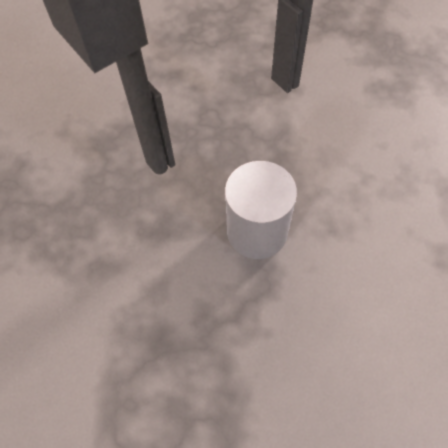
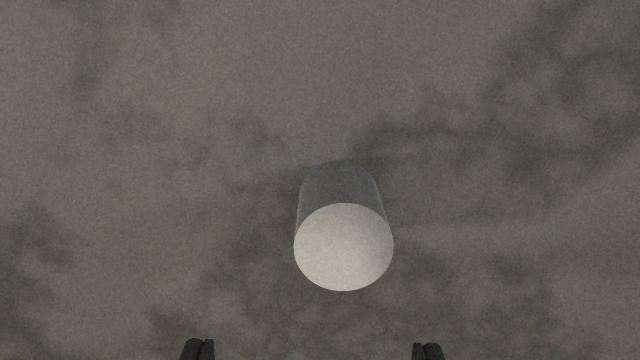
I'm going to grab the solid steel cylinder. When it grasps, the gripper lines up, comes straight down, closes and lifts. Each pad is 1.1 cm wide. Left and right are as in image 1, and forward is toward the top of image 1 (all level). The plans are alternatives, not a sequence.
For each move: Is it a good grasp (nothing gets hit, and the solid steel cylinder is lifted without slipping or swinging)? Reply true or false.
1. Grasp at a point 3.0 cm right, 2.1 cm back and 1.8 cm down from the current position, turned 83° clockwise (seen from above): false
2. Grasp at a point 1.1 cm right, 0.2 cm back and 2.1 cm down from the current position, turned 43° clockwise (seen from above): false
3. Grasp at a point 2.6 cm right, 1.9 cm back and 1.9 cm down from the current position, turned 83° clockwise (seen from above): false
